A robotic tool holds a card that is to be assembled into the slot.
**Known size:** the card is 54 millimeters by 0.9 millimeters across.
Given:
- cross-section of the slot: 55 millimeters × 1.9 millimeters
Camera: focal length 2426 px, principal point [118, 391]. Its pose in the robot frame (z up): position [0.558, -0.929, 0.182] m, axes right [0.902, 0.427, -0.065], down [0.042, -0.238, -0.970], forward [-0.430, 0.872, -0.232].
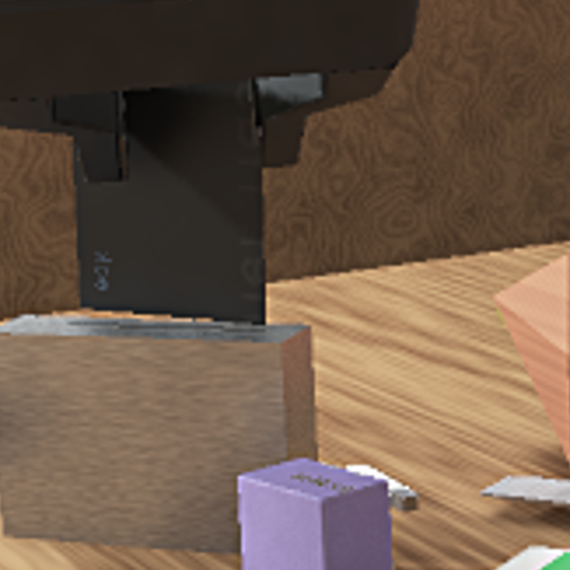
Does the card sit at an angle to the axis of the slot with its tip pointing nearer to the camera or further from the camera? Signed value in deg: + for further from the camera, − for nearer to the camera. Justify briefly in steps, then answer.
If it were straight, the card would be seen about 78° from end-on
It's seen about 77° from end-on
Its tail end leans 78 - 77 = 1° nearer to the camera, so its tip points further from the camera
Answer: +1
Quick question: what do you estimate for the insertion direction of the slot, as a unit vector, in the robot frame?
[0.00, 0.00, -1.00]
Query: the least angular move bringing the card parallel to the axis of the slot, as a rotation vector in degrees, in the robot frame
[0, -2, 0]
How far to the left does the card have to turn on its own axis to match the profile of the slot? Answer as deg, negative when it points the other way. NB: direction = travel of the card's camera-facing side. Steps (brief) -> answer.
Across its tip, its midline runs from [85, 309] to [260, 324]
Matched to the slot, that would run from [80, 311] to [264, 322]
So it's rolled about 5° to the left
Answer: -5
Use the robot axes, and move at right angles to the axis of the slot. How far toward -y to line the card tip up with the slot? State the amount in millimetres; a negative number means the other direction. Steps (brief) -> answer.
Move to the right ≈ -2.2 mm, along [0.91, 0.42, 0.00]
Move further from the camera ≈ -4.0 mm, along [-0.42, 0.91, 0.00]
y: -2.2 × 0.42 + -4.0 × 0.91 = -4.6 mm
Answer: +4.6
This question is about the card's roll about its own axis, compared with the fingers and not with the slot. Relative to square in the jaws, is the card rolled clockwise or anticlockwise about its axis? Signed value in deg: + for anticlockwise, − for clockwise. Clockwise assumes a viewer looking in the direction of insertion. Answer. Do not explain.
-31
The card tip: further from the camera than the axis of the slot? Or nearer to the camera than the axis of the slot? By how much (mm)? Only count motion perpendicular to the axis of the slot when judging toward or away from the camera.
Can't tell exactly from this view: probably between 4.0 mm nearer and 14.0 mm further. A closer look or another angle would help.
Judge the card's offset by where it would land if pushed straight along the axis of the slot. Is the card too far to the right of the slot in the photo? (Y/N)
Y
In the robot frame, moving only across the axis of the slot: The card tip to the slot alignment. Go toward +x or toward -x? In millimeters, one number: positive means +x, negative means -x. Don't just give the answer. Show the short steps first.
Move to the right ≈ -2.2 mm, along [0.91, 0.42, 0.00]
Move further from the camera ≈ -4.0 mm, along [-0.42, 0.91, 0.00]
x: -2.2 × 0.91 + -4.0 × -0.42 = -0.3 mm
Answer: -0.3
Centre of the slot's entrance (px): [163, 326]
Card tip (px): [171, 317]
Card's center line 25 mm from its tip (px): [167, 220]
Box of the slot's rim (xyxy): [65, 322, 264, 330]
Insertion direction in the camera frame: [0.07, 0.97, 0.23]
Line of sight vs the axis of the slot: 78°
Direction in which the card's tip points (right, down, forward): [0.04, 0.97, 0.25]
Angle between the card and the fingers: 55°
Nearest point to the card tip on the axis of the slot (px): [162, 320]
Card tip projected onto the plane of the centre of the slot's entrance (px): [171, 322]
